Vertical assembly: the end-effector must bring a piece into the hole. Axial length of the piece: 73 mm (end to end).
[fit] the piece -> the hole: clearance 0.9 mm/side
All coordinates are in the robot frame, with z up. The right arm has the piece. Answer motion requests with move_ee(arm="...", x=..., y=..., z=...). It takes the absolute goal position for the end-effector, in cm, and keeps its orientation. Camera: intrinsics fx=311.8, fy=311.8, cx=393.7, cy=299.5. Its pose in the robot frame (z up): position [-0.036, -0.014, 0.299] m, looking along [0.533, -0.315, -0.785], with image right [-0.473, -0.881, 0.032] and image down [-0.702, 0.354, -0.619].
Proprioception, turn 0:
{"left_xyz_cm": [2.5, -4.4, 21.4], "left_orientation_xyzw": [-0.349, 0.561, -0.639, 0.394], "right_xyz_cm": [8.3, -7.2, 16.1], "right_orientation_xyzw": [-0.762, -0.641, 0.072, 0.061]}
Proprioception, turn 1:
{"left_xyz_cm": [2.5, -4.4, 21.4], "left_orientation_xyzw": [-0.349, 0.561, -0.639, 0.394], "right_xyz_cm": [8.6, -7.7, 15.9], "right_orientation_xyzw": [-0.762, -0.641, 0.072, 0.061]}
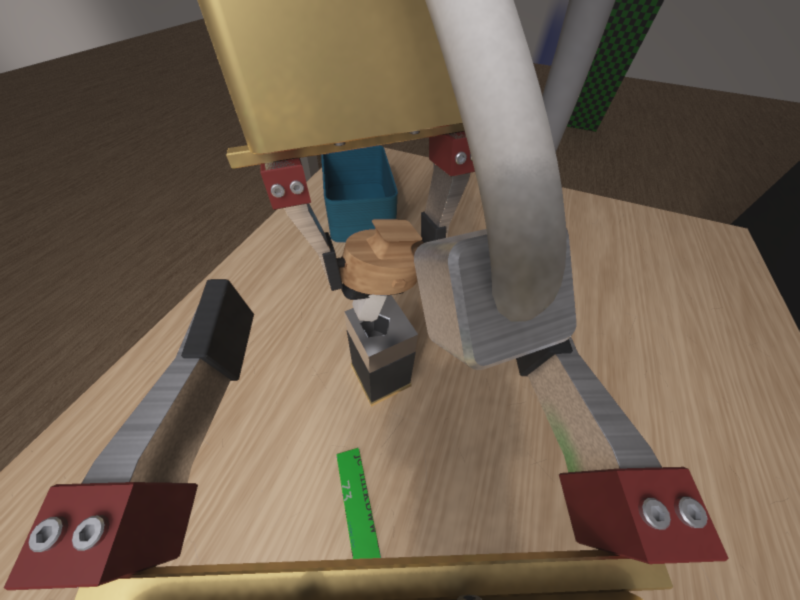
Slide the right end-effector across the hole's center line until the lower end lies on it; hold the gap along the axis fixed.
move_ee(arm="right", x=8.5, y=-8.5, z=15.9)
